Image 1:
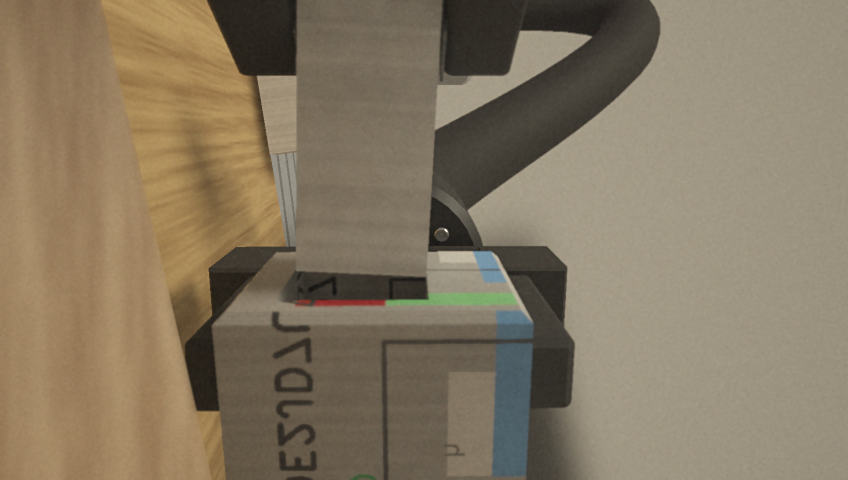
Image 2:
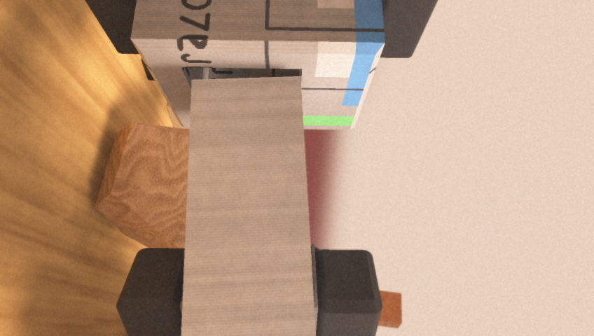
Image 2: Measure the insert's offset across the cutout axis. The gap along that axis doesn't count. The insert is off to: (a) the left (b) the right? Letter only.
b
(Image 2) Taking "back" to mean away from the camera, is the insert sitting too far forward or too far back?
too far forward
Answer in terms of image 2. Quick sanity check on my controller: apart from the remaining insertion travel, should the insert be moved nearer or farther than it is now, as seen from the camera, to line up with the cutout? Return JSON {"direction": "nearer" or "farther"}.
{"direction": "farther"}
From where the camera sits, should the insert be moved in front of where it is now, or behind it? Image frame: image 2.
behind
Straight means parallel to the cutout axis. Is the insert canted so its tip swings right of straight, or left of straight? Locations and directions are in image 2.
Left
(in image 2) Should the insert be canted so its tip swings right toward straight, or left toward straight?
Right
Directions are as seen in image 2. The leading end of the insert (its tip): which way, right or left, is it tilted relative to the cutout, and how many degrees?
Left, 3.0°
